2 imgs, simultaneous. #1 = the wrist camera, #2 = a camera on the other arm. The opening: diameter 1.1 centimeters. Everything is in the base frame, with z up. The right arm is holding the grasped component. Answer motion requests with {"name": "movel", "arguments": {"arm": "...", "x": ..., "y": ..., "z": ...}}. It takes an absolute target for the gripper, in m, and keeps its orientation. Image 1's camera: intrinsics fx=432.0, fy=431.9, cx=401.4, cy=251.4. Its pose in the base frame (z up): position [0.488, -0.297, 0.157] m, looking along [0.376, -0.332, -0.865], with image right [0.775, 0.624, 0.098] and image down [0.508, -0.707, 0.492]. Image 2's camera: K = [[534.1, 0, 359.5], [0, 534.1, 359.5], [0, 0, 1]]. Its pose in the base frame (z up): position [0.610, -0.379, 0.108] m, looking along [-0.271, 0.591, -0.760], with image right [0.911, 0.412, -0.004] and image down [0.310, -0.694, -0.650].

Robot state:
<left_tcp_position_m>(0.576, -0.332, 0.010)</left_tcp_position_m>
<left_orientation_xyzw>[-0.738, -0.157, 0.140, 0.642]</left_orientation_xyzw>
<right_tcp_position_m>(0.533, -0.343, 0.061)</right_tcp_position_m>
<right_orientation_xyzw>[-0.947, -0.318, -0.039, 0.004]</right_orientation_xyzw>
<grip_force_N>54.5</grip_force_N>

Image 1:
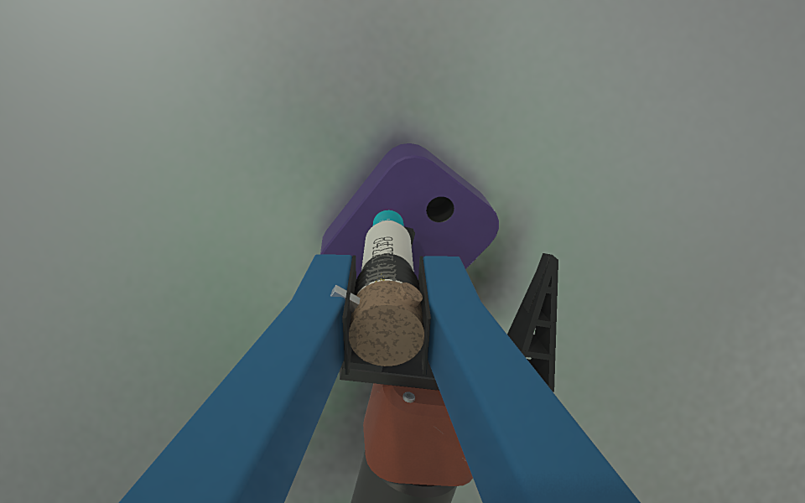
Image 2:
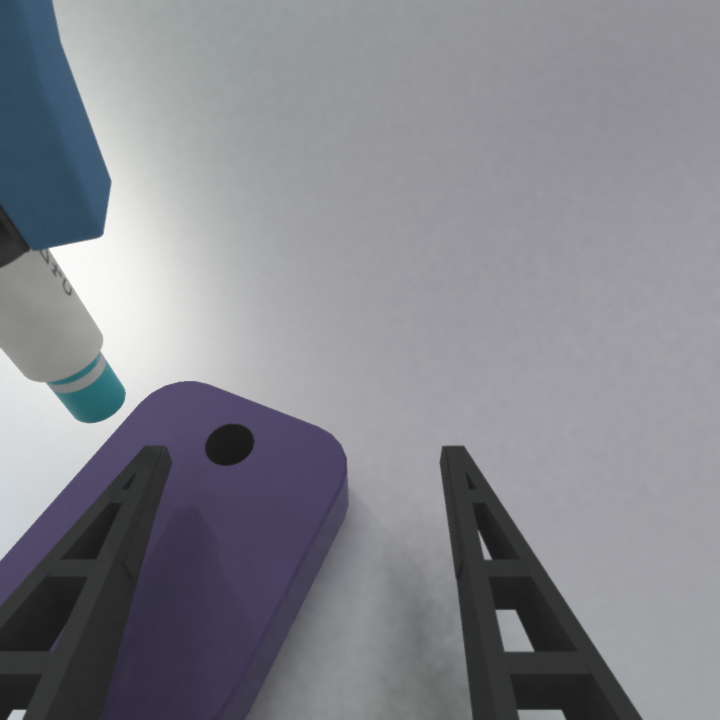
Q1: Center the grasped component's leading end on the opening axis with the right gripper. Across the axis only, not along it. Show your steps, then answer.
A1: Now at (0.533, -0.343, 0.061)
Move by (0.020, 0.011, 0.000)
x: 0.533 + 0.020 = 0.553
y: -0.343 + 0.011 = -0.332
z: 0.061 + 0.000 = 0.061
Final answer: {"name": "movel", "arguments": {"arm": "right", "x": 0.553, "y": -0.332, "z": 0.061}}
